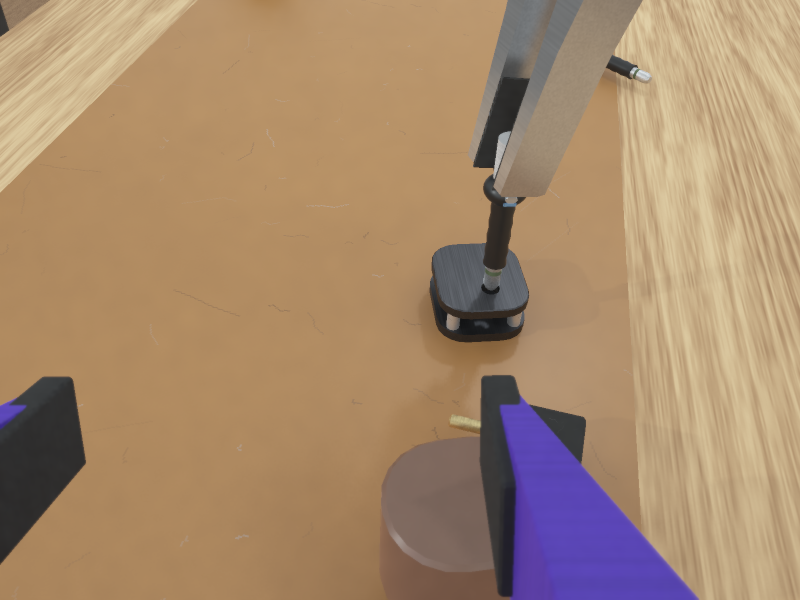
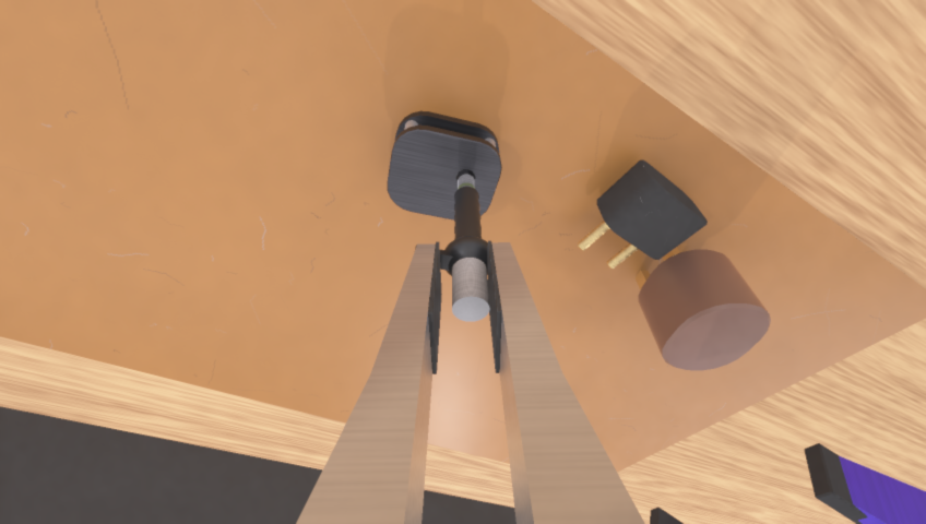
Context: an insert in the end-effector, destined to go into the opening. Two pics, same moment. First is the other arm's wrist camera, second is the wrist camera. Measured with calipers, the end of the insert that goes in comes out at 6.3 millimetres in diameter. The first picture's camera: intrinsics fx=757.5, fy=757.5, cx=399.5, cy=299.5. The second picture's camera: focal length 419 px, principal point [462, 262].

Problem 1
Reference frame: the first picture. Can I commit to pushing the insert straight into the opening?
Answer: Yes. It's lined up and straight, so guide it straight in.
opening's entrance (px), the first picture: [490, 288]
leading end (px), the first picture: [490, 287]
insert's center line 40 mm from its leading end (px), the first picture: [503, 200]
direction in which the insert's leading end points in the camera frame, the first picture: [-0.03, 0.74, 0.68]
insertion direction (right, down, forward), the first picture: [-0.03, 0.74, 0.67]
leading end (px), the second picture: [466, 178]
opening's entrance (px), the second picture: [465, 177]
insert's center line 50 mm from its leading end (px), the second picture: [469, 271]
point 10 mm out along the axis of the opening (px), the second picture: [466, 192]
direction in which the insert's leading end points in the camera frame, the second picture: [-0.01, -0.67, 0.74]
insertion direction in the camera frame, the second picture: [-0.01, -0.67, 0.74]
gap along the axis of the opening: 1 mm
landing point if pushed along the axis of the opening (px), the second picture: [465, 177]
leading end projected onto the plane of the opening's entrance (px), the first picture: [490, 288]
